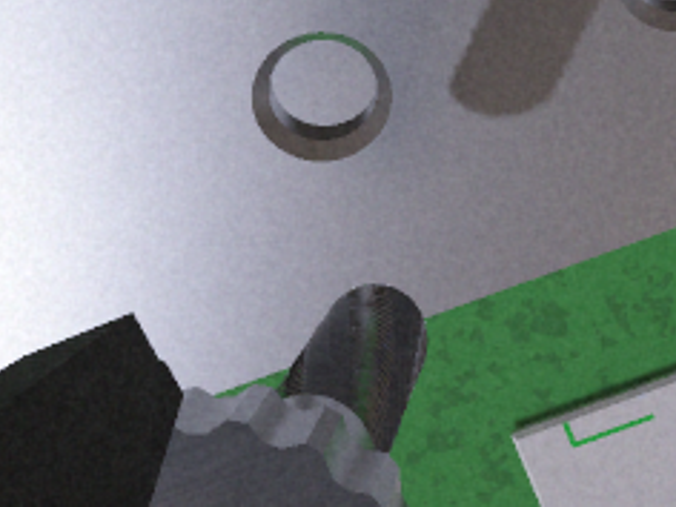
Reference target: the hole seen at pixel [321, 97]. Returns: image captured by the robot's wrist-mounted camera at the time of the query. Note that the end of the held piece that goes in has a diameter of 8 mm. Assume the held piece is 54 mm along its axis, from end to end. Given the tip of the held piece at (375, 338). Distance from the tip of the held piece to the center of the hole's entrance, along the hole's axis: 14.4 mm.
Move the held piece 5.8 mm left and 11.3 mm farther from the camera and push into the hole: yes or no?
No. That move goes the wrong way. Swing the held piece's rear end 8 degrees right and 21 degrees farther from the camera, pivoting on its tip. Shift the held piece 5.8 mm left and 11.3 mm closer to the camera. Then push it straight in.

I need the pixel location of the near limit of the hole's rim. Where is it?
(326, 46)

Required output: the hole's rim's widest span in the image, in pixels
110

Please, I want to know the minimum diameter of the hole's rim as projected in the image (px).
101

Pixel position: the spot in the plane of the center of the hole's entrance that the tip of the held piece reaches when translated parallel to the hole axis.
(381, 230)

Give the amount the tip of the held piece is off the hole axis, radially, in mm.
12.7
